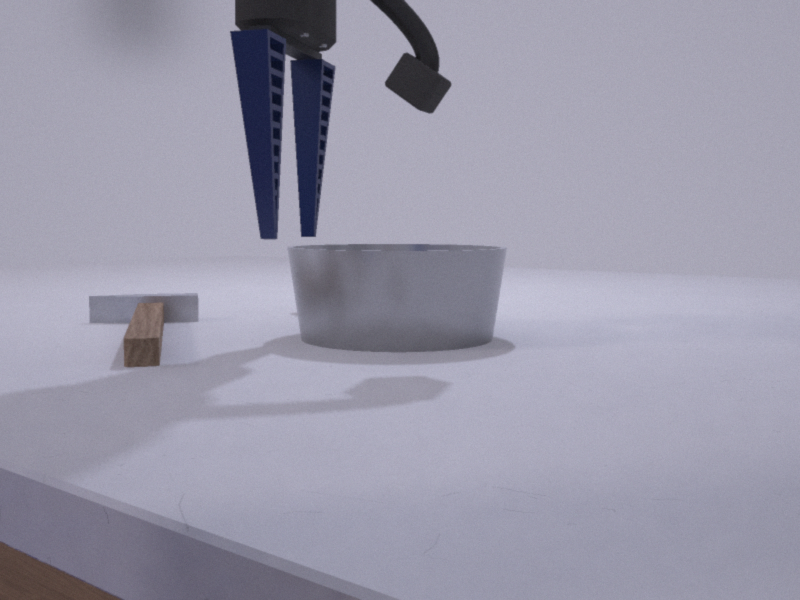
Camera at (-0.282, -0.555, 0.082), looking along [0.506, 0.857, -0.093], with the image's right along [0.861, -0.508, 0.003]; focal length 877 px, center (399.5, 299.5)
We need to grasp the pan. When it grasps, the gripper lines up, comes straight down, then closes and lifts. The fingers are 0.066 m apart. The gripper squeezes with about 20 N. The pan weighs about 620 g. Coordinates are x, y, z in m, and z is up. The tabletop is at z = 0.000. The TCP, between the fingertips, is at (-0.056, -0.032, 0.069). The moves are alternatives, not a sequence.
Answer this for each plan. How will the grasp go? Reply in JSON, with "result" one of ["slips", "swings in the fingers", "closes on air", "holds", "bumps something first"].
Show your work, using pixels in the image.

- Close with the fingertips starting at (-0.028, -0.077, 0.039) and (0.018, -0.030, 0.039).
Open fingertips: (361, 288) and (388, 280)
Their height above the table: 0.039 m
Way in: a finger hits the pan at (350, 250).
Answer: {"result": "bumps something first"}

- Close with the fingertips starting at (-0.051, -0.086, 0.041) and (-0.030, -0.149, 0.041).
Open fingertips: (334, 287) and (419, 294)
Their height above the table: 0.041 m
Way in: clear.
Between the pads: nothing. They close 0.010 m to the side of it.
Answer: {"result": "closes on air"}
